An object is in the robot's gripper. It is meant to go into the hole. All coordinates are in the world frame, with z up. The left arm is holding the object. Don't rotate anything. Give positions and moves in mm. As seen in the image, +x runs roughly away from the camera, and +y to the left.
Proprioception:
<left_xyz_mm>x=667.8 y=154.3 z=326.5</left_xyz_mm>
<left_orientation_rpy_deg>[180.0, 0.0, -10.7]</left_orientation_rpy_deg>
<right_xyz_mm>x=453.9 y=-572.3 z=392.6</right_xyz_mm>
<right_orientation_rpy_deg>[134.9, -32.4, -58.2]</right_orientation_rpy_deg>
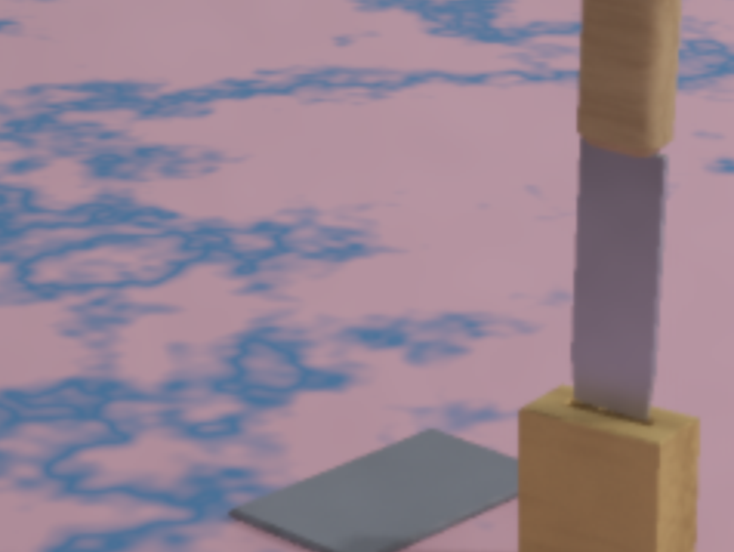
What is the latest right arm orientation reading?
[134.9, -32.4, -58.2]
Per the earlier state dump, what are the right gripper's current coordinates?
x=453.9 y=-572.3 z=392.6
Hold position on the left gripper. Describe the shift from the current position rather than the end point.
x=0.0 y=0.0 z=0.0
